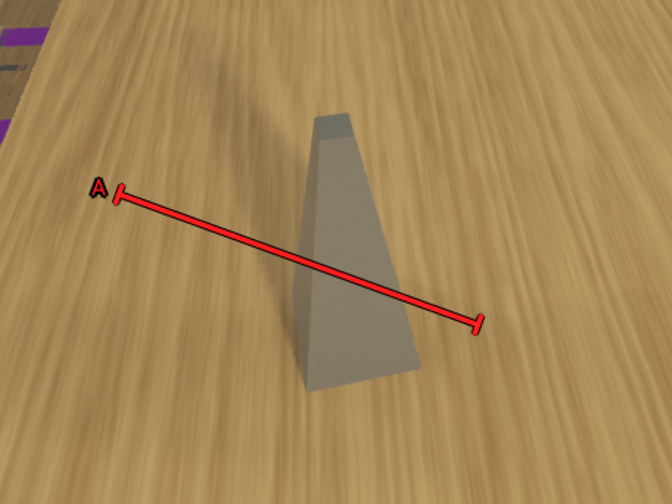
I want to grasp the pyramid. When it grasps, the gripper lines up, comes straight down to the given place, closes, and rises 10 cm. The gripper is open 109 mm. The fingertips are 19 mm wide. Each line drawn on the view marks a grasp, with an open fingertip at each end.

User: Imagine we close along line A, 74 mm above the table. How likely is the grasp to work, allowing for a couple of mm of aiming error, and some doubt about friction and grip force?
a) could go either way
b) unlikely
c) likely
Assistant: b
